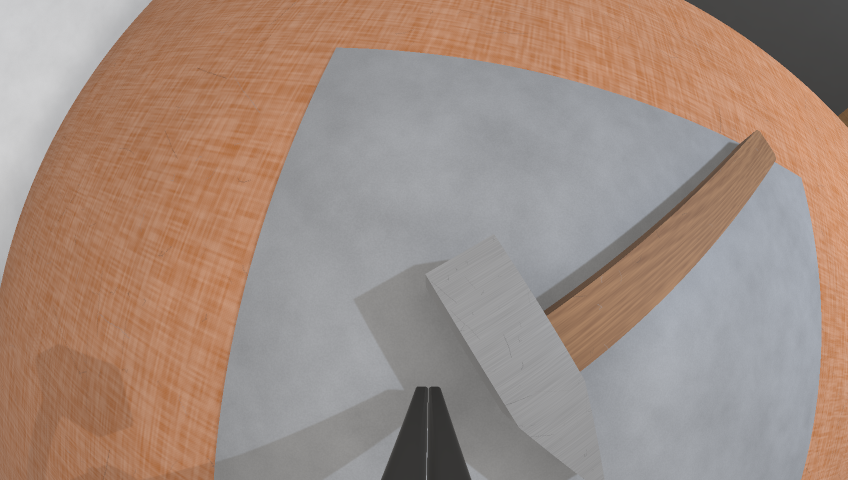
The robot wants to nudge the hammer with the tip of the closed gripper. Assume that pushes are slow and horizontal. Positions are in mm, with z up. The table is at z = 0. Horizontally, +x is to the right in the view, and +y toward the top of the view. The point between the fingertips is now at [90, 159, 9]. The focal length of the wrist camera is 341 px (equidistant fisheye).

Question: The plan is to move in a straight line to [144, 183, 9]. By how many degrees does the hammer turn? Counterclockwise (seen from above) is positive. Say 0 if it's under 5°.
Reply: 0
